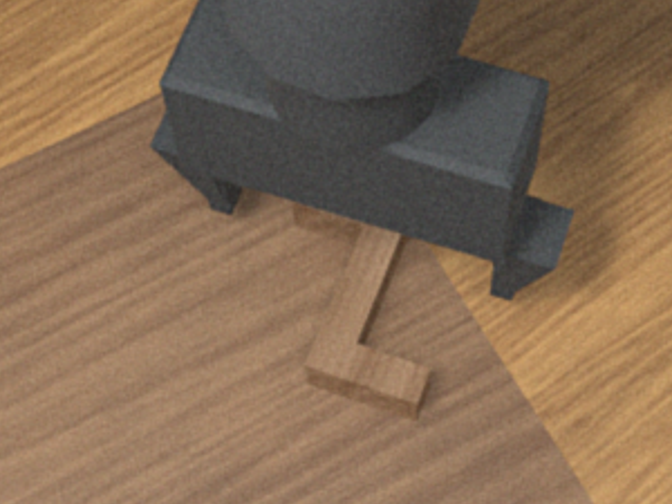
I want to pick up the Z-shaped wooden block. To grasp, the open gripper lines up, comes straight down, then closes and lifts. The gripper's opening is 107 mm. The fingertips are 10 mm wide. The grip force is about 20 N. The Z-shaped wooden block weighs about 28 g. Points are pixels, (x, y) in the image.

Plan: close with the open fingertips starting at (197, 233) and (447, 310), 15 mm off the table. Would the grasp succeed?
Yes.
